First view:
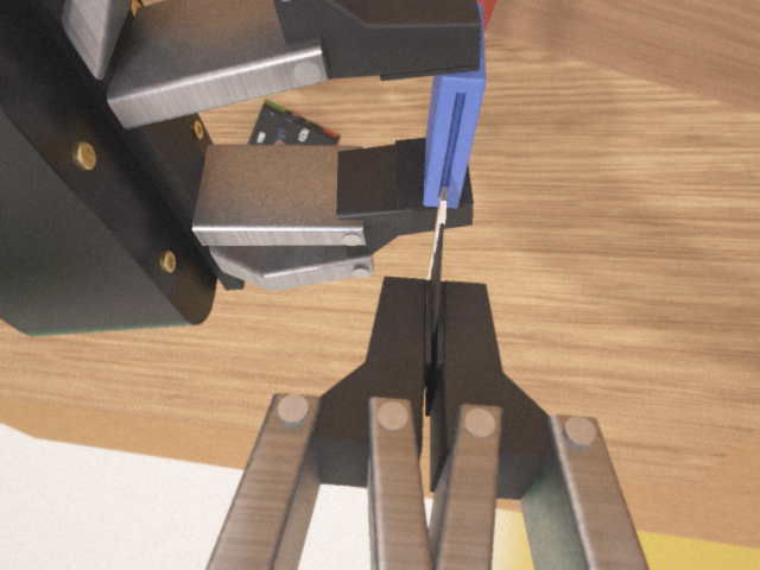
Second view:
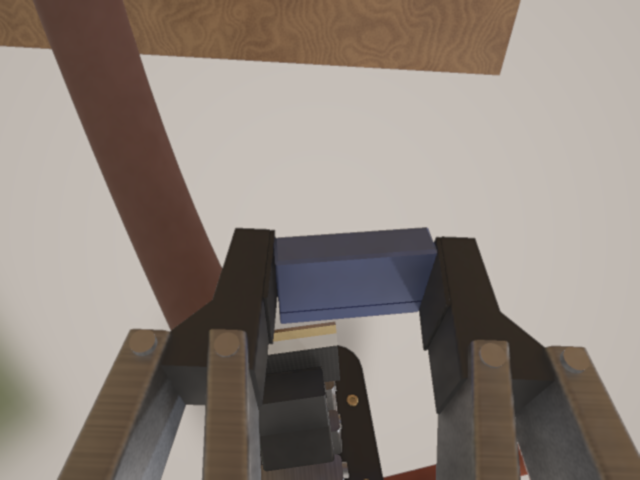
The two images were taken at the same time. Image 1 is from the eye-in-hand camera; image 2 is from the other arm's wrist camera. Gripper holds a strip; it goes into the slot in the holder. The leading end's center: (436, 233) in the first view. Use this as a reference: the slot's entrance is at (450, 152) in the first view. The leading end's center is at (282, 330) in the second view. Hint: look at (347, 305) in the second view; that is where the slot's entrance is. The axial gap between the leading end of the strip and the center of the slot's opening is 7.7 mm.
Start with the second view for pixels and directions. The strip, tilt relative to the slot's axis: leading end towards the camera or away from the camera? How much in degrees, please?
away, 2 degrees

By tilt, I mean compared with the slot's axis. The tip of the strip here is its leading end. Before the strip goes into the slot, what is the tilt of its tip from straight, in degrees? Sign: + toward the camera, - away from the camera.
-2°

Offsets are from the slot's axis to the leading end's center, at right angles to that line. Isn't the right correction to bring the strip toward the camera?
No

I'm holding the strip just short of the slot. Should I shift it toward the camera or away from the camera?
I should shift it away from the camera.

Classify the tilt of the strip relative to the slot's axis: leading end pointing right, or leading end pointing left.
left

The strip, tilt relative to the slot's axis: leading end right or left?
left

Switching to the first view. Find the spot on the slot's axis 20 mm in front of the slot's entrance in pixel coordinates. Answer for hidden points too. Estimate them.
(450, 231)

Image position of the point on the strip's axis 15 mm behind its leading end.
(432, 288)

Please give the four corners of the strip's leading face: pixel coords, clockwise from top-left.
(441, 186), (447, 187), (432, 272), (427, 272)

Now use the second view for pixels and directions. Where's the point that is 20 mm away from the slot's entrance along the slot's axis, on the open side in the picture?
(343, 345)

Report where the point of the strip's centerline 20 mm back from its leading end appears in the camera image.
(290, 368)

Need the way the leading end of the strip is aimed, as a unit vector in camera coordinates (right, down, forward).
[-0.07, -0.69, -0.72]

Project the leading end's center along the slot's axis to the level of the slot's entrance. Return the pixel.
(281, 314)

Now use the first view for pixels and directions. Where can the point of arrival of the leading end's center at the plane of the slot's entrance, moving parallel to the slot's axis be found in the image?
(437, 206)
